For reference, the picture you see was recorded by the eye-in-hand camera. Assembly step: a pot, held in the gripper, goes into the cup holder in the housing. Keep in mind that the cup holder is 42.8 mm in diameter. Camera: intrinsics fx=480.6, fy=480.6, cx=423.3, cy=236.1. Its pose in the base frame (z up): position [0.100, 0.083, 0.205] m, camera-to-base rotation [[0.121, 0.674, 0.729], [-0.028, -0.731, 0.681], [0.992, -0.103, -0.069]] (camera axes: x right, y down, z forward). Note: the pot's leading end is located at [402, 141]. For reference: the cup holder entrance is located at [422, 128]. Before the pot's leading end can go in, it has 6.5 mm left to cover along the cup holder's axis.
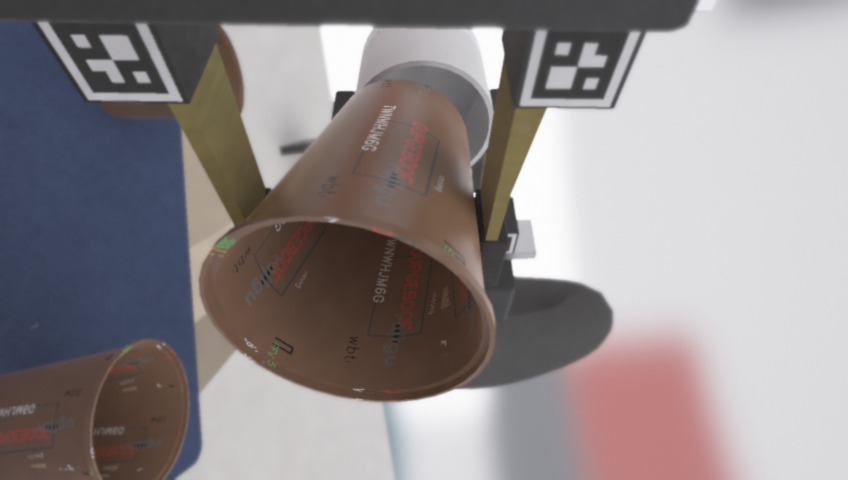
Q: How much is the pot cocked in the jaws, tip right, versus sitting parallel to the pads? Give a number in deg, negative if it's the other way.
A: +8.2
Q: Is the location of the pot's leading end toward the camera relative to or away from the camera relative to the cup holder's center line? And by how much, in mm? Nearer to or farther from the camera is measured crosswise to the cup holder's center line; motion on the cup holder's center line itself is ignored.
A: 0 mm
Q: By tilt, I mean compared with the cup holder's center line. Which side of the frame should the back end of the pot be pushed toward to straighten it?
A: Right
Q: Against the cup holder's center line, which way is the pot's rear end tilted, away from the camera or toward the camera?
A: Toward
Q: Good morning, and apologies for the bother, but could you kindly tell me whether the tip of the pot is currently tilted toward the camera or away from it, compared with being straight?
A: Away
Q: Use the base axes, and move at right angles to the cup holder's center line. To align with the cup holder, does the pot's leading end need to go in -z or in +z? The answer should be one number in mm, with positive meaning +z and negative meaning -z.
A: +6
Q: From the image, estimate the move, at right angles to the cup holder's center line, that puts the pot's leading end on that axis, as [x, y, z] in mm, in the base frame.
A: [0.5, -0.1, 6.3]
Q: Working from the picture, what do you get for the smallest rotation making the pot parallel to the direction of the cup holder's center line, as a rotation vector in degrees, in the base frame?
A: [-8, 0, 5]
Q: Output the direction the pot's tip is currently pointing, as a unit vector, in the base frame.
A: [0.08, 0.99, 0.15]
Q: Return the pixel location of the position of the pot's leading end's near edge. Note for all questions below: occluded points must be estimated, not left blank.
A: [402, 79]
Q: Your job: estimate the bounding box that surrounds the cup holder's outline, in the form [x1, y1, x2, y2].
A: [356, 66, 489, 178]
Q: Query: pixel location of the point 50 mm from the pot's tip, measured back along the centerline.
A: [368, 254]
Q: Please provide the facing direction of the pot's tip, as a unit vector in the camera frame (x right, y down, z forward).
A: [0.13, -0.68, 0.72]
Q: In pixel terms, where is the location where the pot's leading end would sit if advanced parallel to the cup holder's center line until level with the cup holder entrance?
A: [403, 128]
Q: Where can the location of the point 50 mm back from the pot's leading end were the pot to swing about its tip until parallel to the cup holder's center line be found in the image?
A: [398, 264]
